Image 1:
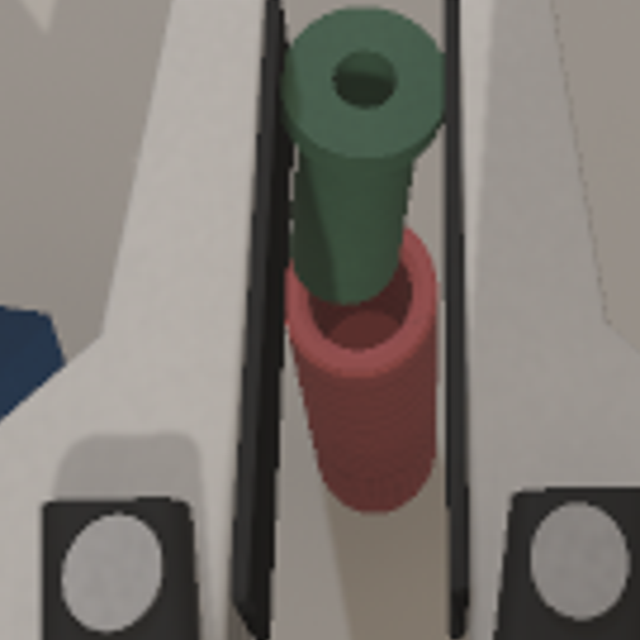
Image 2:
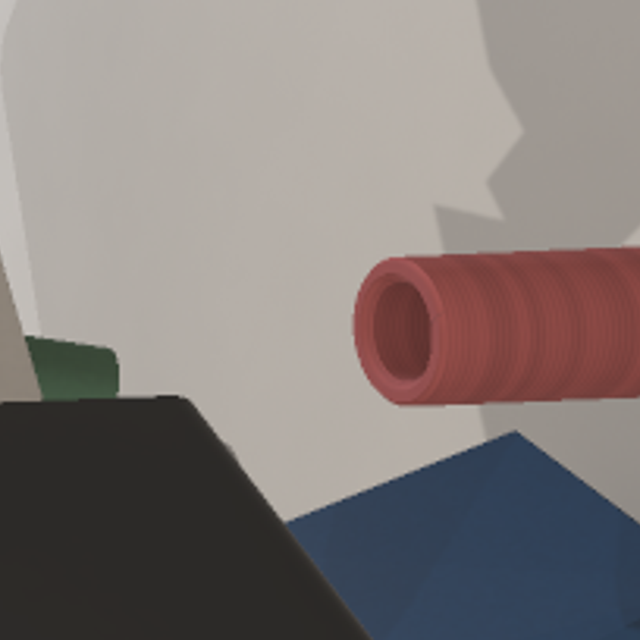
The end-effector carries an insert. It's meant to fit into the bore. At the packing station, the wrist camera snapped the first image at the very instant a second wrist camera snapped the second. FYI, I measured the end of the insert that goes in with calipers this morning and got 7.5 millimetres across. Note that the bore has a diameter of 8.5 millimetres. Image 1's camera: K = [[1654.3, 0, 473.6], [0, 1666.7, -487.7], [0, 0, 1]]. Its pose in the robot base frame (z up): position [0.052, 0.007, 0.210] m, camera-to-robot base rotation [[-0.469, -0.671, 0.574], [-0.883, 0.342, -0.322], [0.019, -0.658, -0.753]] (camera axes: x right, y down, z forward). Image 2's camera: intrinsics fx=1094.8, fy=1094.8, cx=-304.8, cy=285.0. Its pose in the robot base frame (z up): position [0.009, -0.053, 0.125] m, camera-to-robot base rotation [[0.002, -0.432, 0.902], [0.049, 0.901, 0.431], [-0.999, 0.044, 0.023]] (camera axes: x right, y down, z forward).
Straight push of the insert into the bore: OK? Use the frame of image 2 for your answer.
No. Tilt the insert's back end 11° toward the bottom of the picture, pivoting on its tip. Move the insert 4.0 mm toward the top of the picture and 2.5 mm away from the viewer. Then slide it straight in.
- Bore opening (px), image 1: (359, 290)
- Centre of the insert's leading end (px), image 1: (344, 248)
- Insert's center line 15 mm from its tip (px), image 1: (359, 126)
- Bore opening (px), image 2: (393, 331)
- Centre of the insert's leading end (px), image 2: (102, 392)
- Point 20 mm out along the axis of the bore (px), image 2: (155, 341)
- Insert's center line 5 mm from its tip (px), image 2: (41, 383)
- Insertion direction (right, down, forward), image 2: [1.00, -0.04, -0.02]
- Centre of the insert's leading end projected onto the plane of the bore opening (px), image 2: (417, 379)
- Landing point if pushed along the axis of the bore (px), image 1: (357, 354)
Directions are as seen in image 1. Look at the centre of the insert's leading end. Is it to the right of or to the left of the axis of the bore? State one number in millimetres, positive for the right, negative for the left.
-0.7
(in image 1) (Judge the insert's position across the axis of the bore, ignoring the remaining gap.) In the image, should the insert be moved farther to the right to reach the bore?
Yes
